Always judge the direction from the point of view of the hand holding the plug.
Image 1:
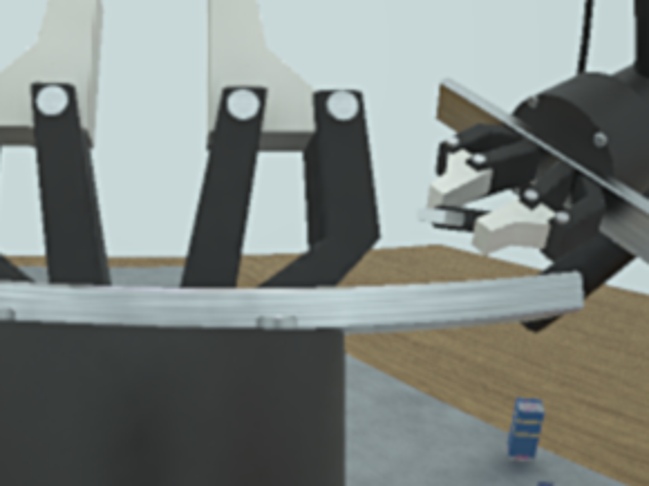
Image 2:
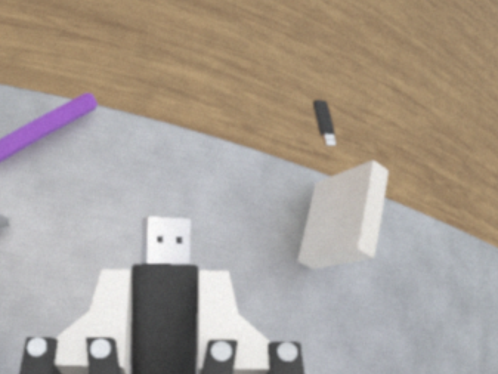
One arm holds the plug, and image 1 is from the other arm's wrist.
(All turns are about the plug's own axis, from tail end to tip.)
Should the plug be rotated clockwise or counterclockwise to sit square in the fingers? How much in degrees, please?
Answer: 26 degrees counterclockwise
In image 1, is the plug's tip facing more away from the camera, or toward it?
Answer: toward
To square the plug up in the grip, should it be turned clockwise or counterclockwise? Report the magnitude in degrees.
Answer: 26 degrees counterclockwise
